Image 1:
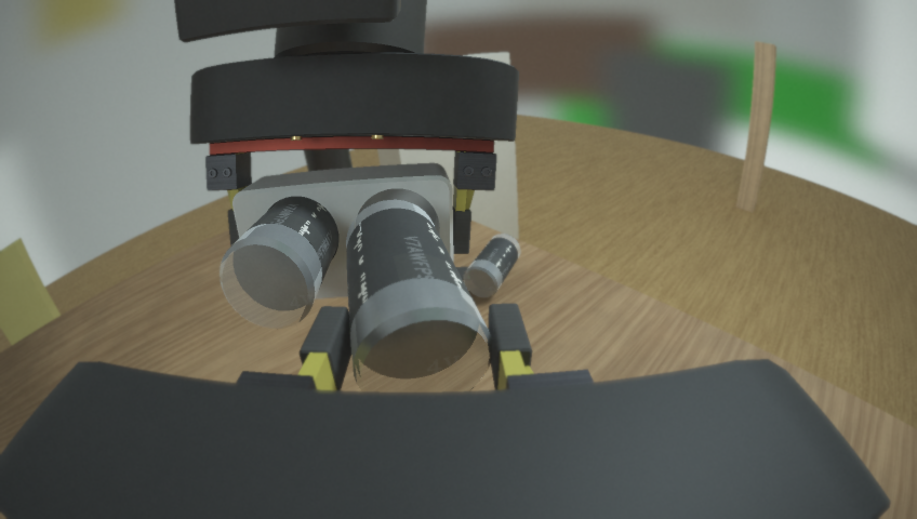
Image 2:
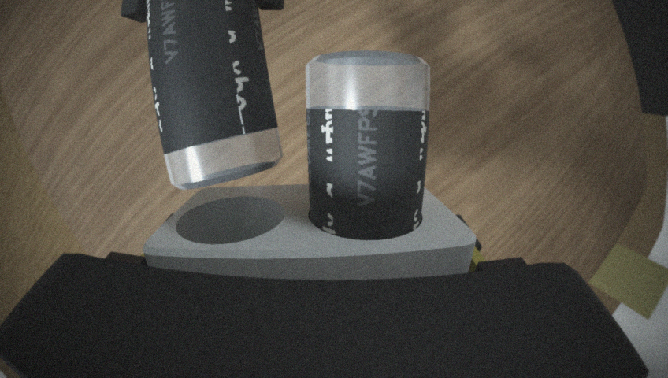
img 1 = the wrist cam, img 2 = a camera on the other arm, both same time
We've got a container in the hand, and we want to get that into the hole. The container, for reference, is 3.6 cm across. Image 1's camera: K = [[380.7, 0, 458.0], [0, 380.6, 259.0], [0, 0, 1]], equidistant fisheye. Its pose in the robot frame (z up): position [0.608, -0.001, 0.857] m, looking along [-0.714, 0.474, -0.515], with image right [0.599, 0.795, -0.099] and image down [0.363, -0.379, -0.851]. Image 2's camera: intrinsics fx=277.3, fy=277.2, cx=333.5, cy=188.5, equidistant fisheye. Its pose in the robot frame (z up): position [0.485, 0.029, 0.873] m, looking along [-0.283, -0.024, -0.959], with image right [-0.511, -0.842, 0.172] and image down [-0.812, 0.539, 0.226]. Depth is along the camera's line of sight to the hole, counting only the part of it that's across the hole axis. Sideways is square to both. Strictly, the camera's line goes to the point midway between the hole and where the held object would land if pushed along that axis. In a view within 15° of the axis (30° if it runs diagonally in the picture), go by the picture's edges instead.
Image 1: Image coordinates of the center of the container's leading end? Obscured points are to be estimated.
(391, 240)
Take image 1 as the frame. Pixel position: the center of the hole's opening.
(397, 229)
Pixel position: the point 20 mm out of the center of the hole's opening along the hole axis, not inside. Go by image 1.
(395, 247)
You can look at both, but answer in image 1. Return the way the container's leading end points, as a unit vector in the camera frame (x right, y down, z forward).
[-0.27, -0.49, 0.83]
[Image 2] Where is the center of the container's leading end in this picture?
(228, 174)
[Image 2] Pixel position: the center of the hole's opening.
(229, 216)
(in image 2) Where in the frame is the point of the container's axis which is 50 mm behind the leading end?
(202, 21)
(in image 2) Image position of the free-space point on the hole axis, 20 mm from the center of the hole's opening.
(221, 156)
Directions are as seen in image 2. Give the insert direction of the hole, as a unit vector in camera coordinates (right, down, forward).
[0.01, 0.95, 0.32]
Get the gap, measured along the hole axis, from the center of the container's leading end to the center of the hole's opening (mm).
14.7 mm
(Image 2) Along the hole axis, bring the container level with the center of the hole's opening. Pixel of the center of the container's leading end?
(234, 217)
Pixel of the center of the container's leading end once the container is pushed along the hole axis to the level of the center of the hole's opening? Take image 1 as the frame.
(392, 227)
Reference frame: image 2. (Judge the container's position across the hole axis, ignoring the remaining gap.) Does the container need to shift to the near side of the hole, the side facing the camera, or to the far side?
far
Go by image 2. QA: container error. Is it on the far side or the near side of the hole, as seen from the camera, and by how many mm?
Near side, 1.7 mm
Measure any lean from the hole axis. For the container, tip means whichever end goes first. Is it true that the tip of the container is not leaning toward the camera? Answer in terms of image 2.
No
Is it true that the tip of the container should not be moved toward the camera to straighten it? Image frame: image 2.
Yes
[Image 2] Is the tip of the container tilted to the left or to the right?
The tip is tilted to the right.
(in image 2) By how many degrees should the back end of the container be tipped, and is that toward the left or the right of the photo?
7°, toward the right.
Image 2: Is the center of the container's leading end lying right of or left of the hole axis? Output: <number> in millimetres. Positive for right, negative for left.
1.4
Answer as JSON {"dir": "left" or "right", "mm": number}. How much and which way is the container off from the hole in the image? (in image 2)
{"dir": "right", "mm": 1.4}
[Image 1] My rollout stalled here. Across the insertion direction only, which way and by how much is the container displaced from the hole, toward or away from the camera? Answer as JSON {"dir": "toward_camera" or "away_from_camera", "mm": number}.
{"dir": "toward_camera", "mm": 0.8}
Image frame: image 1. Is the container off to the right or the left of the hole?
It's off to the left.
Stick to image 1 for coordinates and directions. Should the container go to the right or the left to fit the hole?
It should go to the right.
